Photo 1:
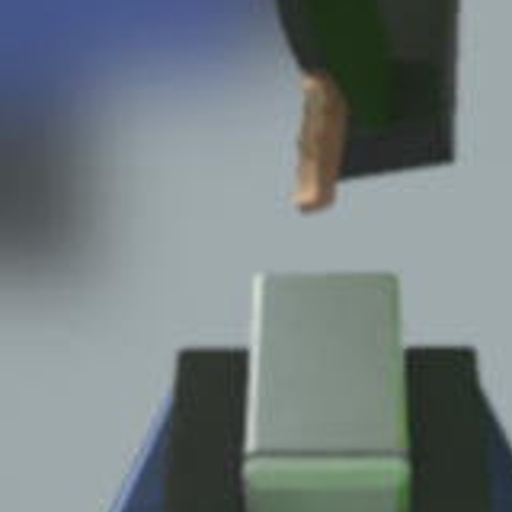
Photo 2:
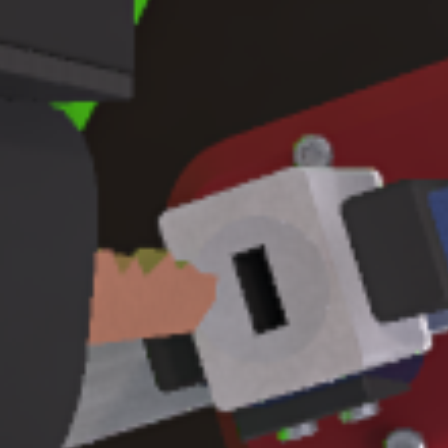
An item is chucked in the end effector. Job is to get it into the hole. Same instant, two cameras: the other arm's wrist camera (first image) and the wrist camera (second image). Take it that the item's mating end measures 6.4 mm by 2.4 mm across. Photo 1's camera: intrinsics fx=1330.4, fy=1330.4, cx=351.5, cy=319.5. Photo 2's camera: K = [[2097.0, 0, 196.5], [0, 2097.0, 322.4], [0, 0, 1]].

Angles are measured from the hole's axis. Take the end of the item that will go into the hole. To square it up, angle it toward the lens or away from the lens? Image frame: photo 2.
Away from the lens

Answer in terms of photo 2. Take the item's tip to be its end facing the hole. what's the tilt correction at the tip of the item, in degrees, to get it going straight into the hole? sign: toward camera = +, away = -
-6°

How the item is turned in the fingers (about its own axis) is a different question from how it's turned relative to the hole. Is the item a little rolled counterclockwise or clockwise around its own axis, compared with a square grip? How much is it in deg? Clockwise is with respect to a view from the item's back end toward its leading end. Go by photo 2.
Clockwise, 8 deg

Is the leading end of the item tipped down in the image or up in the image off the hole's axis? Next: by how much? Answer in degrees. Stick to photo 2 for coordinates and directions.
Down, 1 deg

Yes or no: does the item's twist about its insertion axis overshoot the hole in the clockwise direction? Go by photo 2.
Yes

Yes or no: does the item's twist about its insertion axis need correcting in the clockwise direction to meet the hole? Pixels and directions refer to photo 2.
No

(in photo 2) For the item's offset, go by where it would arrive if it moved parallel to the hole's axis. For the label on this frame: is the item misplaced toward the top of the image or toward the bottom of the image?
Top

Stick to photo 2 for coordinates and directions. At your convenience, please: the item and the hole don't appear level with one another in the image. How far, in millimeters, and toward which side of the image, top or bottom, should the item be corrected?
Toward the bottom, 1 mm

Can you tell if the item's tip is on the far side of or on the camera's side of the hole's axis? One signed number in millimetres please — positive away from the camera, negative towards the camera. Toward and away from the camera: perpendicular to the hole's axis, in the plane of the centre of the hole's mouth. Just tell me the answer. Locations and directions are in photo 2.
-2

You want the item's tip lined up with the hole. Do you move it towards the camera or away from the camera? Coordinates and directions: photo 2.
Away
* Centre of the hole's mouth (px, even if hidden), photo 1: [327, 335]
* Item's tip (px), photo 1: [309, 207]
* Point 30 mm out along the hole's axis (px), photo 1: [327, 141]
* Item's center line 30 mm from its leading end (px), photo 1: [334, 36]
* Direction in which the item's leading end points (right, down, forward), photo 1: [-0.08, 0.75, -0.65]
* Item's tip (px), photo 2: [202, 285]
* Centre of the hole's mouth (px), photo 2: [259, 290]
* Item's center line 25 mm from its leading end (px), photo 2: [30, 299]
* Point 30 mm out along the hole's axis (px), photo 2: [121, 308]
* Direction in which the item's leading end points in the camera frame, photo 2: [0.45, -0.05, 0.89]
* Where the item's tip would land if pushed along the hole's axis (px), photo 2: [278, 276]
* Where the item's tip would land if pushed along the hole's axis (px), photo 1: [307, 332]
